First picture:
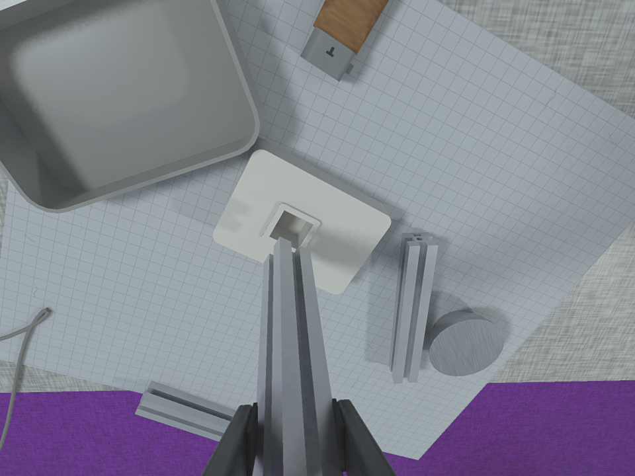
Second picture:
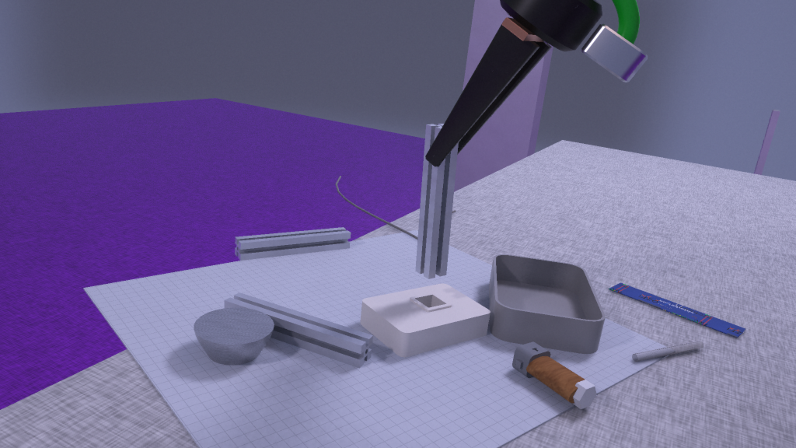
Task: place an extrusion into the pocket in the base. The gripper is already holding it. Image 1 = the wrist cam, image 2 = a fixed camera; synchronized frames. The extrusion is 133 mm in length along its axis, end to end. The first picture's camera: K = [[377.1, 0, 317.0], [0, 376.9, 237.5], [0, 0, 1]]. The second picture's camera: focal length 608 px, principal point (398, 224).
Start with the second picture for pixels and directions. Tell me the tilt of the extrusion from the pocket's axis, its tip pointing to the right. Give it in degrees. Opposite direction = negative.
2.6
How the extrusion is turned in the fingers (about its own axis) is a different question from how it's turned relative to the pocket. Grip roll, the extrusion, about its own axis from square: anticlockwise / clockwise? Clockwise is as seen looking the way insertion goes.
Clockwise
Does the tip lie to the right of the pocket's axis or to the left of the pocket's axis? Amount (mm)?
3 mm left
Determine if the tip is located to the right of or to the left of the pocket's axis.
Left
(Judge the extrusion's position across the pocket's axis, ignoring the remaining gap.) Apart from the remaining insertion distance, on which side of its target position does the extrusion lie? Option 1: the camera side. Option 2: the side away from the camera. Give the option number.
2
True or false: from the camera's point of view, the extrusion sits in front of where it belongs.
False
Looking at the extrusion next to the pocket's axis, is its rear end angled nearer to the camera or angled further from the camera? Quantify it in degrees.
1.1° nearer
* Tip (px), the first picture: (286, 256)
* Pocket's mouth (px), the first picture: (291, 230)
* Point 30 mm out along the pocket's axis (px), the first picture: (291, 253)
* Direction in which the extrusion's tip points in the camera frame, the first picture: [-0.09, -0.49, 0.87]
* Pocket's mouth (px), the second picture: (430, 300)
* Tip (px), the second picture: (430, 273)
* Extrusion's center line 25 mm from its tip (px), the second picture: (432, 247)
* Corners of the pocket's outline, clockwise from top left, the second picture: (414, 298), (432, 294), (446, 303), (428, 307)
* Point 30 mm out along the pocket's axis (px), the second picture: (434, 270)
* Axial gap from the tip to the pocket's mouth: 25 mm
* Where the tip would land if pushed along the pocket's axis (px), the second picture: (427, 298)
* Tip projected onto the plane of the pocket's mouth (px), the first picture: (287, 236)
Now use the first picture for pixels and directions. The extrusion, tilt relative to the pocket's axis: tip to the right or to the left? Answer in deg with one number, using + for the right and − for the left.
-2.0
